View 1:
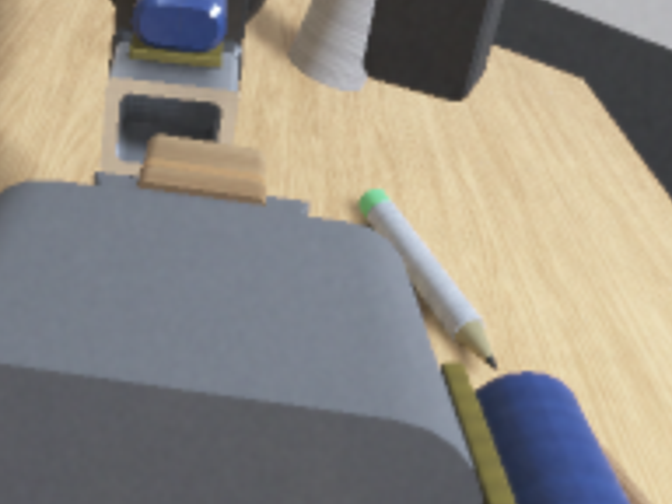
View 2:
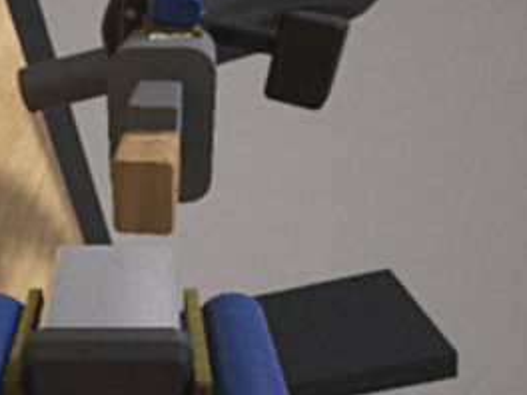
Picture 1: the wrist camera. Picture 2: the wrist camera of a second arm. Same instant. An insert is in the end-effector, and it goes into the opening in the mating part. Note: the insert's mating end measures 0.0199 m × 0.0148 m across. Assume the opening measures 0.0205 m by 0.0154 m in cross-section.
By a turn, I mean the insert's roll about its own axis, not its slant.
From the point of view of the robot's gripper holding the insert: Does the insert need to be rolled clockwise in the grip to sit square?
No
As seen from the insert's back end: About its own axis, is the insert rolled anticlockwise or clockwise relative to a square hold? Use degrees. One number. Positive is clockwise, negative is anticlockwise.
7
